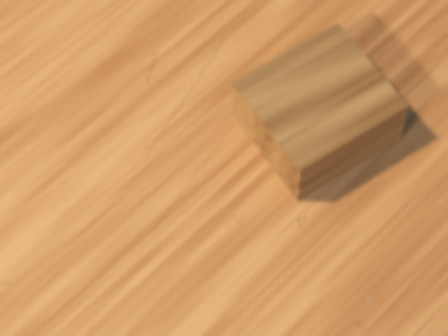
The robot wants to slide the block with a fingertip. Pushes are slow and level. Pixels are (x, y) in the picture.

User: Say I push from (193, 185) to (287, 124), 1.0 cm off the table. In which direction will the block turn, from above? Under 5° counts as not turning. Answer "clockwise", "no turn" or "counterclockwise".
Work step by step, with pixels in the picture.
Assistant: In the picture, it goes mostly right.
The center of mass is at (318, 111). Projected to the push's height, it's at (318, 104).
The push's line passes through the center of mass.
Pushing right, through the center of mass, slides it with almost no turn.
Answer: no turn
